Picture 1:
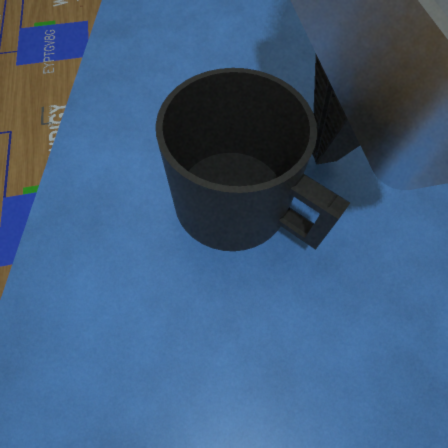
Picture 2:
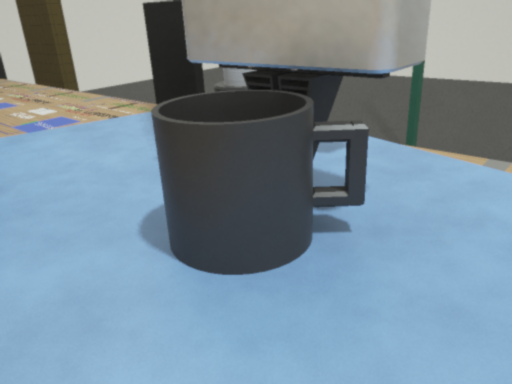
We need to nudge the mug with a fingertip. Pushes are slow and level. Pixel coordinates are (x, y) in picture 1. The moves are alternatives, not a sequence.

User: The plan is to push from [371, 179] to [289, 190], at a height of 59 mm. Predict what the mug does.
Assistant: It slides, and turns clockwise by about 20° (seen from above).

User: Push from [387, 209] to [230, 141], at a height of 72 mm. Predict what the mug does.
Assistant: It slides, and turns clockwise by about 25° (seen from above).

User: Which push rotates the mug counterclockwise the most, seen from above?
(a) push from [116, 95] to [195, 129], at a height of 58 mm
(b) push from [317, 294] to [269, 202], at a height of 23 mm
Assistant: (b)
